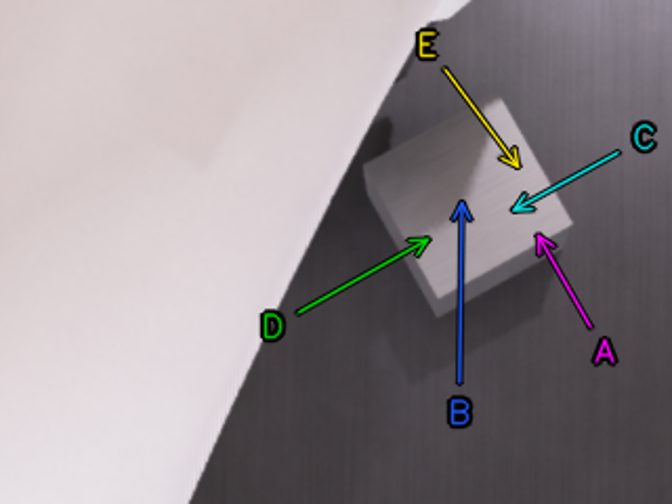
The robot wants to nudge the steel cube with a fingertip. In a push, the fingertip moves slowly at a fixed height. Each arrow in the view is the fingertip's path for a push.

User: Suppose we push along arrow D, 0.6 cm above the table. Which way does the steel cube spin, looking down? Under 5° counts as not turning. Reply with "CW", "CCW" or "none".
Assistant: none
